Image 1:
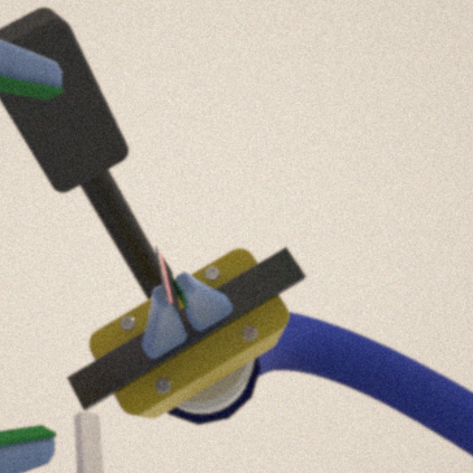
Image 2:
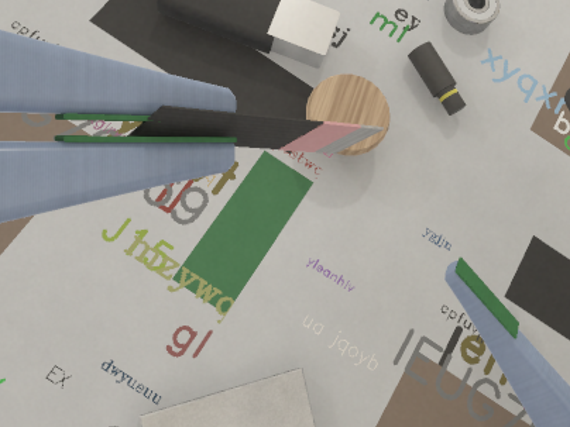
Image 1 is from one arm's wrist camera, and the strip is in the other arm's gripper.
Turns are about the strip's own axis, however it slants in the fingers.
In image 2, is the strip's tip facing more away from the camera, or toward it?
Away
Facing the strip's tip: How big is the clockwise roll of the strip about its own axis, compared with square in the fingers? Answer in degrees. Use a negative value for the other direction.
19
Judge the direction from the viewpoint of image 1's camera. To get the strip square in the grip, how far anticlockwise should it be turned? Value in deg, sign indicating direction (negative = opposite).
19
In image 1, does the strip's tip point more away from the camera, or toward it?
Toward
